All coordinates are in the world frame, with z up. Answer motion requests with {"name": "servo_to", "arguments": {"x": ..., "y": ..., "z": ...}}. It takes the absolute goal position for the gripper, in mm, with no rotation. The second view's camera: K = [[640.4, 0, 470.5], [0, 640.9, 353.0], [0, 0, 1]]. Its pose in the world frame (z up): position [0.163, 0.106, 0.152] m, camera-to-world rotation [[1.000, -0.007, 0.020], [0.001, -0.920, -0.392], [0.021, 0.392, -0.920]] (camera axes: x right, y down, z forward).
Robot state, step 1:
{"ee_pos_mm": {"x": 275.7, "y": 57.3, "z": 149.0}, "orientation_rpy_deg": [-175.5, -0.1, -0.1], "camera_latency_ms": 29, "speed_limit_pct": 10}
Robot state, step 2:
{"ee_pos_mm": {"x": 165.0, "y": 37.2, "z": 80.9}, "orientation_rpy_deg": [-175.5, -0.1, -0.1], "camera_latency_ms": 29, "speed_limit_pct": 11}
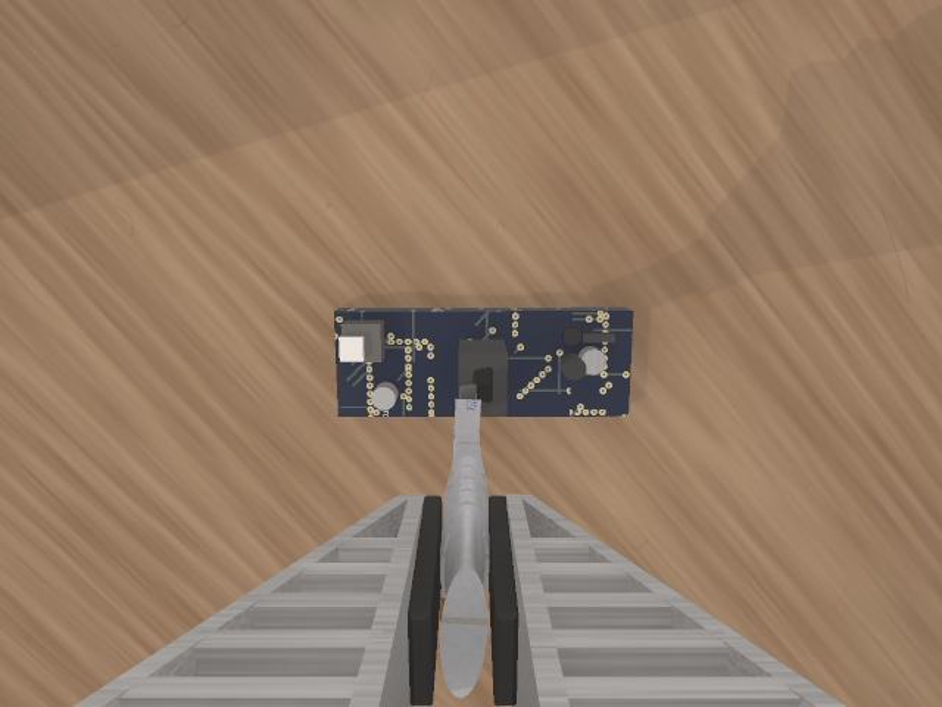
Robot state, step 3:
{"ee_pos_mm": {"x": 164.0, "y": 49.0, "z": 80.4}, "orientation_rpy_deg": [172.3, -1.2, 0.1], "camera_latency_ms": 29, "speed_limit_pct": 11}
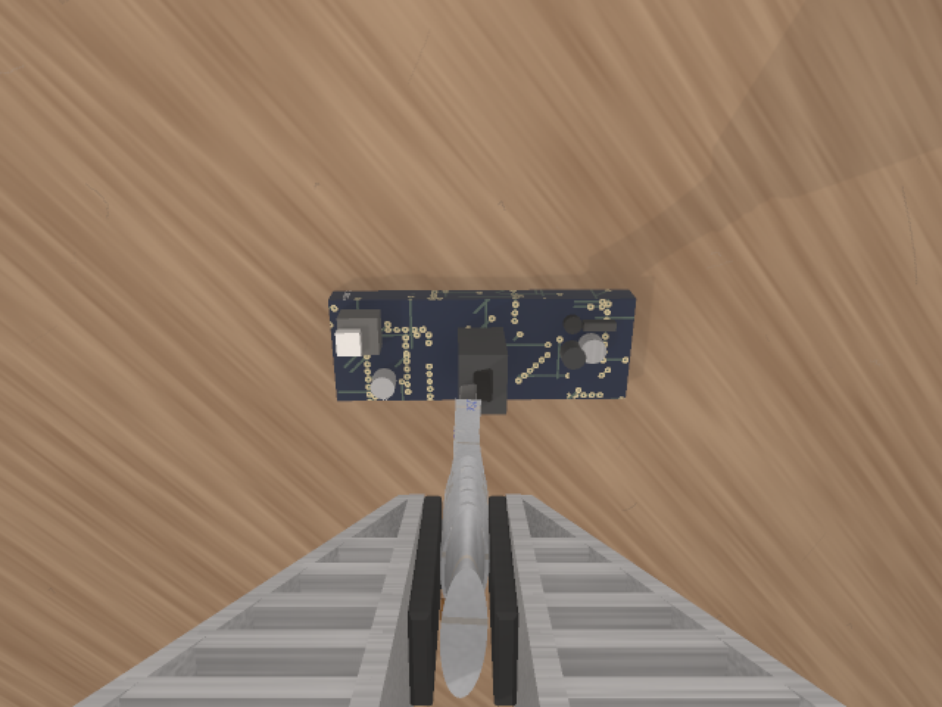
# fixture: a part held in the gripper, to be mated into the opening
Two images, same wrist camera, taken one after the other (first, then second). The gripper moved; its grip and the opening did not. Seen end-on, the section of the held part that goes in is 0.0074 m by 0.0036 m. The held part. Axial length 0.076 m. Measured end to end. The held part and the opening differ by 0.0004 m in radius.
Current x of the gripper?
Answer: 164.0
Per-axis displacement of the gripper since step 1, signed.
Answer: {"x": -111.7, "y": -8.3, "z": -68.6}
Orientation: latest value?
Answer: [172.3, -1.2, 0.1]
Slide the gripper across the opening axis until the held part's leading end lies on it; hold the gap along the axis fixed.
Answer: {"name": "servo_to", "arguments": {"x": 167.4, "y": 52.0, "z": 80.4}}
